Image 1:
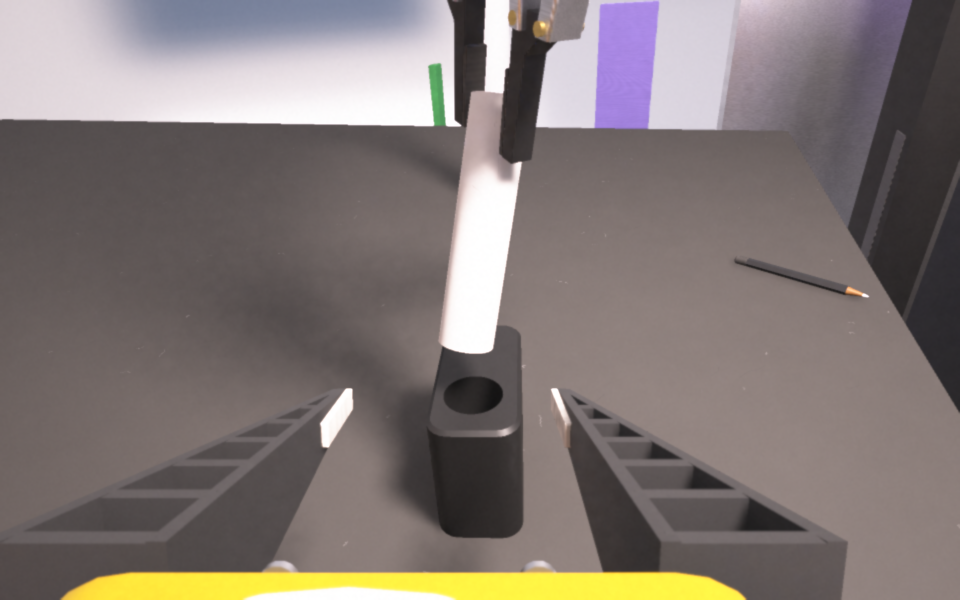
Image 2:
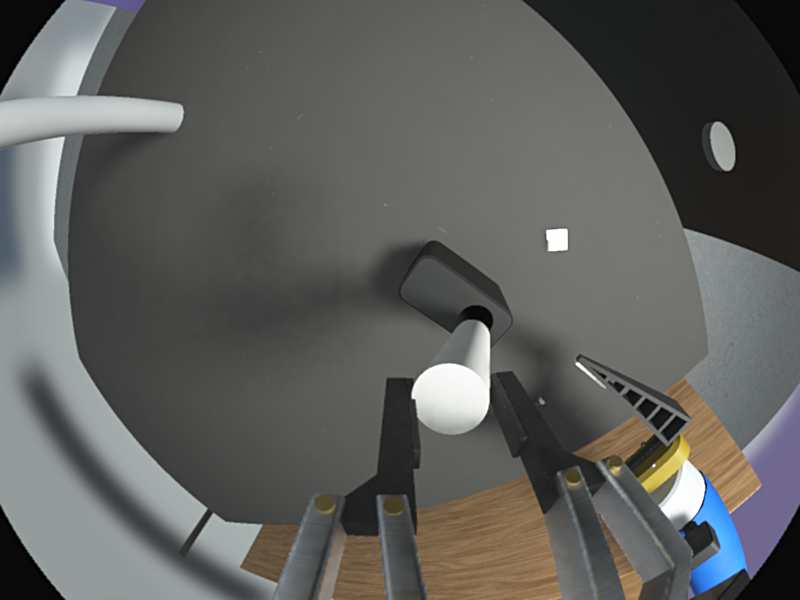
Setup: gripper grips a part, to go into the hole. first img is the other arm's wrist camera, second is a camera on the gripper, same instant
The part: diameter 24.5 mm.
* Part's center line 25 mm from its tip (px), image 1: (473, 289)
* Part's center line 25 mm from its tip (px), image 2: (468, 345)
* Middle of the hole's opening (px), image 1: (473, 394)
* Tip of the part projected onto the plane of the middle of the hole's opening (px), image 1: (469, 389)
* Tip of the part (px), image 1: (465, 343)
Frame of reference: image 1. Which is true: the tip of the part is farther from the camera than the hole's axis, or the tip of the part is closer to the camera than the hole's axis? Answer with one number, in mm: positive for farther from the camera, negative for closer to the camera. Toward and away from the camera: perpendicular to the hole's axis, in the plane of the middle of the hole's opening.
4.0
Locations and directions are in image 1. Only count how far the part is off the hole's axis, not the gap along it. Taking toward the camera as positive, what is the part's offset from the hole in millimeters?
-4.0 mm
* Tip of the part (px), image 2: (471, 337)
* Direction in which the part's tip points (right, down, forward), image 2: [0.31, -0.06, 0.95]
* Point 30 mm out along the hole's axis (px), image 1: (469, 340)
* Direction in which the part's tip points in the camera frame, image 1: [-0.14, 0.96, 0.22]
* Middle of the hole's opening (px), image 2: (475, 321)
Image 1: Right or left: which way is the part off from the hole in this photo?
It's off to the left.
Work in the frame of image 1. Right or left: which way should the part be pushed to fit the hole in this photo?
It should be pushed to the right.
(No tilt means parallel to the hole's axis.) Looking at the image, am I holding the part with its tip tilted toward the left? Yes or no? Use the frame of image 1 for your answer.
Yes
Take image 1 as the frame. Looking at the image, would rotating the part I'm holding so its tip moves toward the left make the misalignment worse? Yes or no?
Yes
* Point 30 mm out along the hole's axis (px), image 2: (478, 341)
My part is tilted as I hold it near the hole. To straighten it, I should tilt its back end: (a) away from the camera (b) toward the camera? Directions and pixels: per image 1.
b
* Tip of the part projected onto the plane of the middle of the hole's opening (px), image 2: (469, 321)
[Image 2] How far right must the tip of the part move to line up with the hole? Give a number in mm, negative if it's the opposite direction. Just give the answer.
4.1
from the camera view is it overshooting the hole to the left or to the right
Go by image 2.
to the left
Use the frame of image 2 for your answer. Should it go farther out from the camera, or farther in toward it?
Farther out from the camera, 1.2 mm.
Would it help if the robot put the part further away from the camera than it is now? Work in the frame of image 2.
Yes
